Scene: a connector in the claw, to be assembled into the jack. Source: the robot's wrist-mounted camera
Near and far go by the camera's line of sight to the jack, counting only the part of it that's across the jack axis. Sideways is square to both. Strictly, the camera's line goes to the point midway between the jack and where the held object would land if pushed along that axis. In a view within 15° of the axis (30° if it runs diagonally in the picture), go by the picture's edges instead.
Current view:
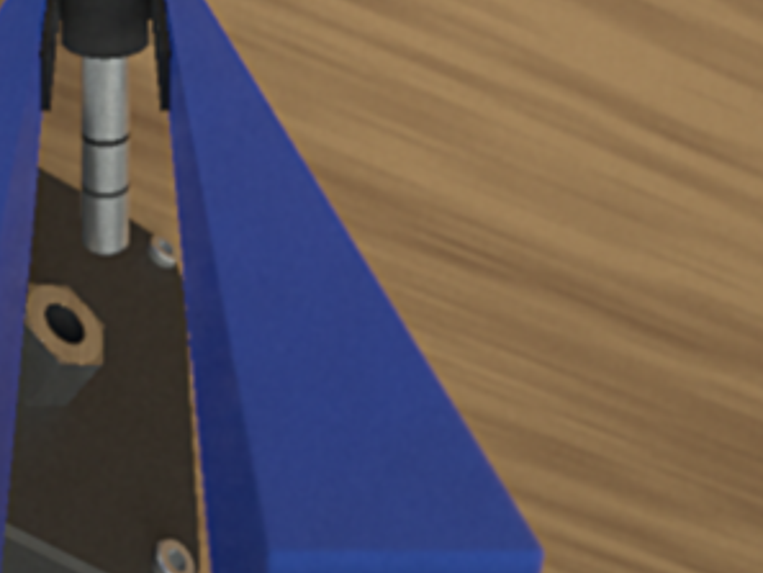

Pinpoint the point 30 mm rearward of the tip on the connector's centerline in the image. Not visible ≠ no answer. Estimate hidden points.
(105, 40)
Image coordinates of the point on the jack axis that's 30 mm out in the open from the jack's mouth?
(197, 166)
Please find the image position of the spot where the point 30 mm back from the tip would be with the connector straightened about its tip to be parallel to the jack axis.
(237, 86)
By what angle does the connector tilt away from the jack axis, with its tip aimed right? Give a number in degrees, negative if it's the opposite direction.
+33
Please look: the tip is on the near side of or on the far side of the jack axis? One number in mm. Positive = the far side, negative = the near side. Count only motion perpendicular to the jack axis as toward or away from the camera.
+6
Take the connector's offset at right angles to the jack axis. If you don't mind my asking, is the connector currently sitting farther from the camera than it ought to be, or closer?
farther
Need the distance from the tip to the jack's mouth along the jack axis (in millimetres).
9 mm
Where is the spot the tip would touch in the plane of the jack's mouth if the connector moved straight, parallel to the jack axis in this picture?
(69, 288)
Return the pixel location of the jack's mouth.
(64, 323)
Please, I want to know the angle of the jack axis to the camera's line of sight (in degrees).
54°
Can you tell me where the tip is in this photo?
(105, 245)
